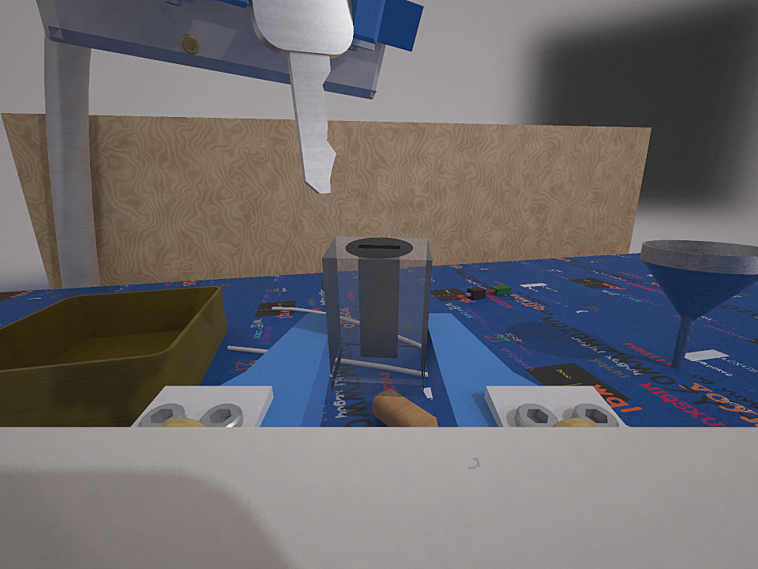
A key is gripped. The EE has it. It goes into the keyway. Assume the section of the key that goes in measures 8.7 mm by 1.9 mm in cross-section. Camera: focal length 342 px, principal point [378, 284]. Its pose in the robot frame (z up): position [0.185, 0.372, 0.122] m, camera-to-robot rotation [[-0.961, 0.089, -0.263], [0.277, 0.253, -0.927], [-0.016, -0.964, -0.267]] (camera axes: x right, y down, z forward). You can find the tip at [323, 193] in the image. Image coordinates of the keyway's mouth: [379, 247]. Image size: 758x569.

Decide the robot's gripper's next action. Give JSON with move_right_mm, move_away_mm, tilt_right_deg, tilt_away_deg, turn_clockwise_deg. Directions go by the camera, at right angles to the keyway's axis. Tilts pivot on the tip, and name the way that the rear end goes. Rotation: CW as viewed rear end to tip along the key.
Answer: {"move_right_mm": 12.0, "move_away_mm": -12.8, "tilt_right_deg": 3, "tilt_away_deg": -6, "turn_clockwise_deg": 34}
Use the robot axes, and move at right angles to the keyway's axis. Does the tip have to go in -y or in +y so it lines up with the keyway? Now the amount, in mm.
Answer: +y, 14.8 mm
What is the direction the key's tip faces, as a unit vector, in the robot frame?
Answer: [-0.06, -0.04, -1.00]
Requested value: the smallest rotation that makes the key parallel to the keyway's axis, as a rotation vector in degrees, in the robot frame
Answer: [-6, -2, 0]
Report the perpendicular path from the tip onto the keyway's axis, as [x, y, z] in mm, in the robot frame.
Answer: [-9.3, 14.8, -2.0]
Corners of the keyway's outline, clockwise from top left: [358, 245], [400, 245], [400, 249], [357, 248]
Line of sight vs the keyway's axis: 72°
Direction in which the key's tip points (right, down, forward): [0.06, 0.94, 0.32]
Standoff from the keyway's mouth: 9.6 mm
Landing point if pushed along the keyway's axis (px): [326, 232]
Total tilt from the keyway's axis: 6°
